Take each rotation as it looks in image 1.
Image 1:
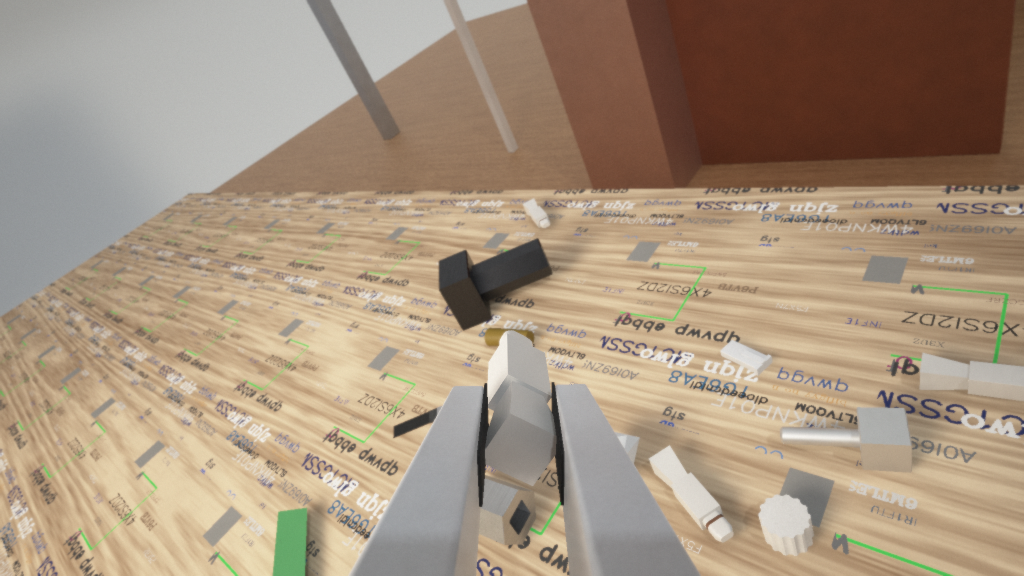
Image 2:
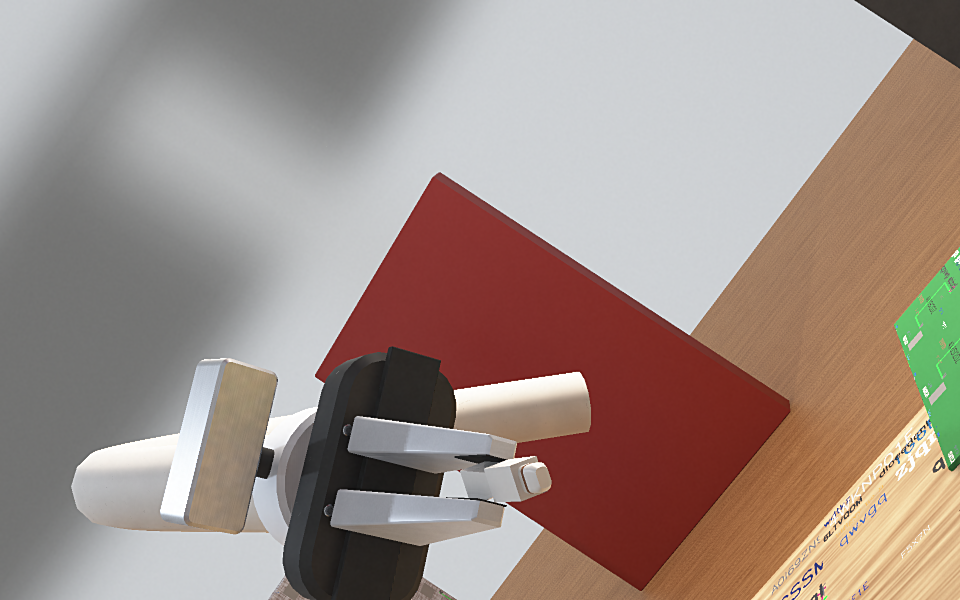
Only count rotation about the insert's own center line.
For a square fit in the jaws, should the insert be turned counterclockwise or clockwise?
Counterclockwise
